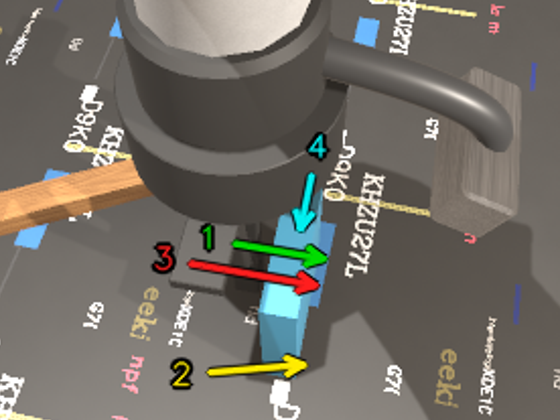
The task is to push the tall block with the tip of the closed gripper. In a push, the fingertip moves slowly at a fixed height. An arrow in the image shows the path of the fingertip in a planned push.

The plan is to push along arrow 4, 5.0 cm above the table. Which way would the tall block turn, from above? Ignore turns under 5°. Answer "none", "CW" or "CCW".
none
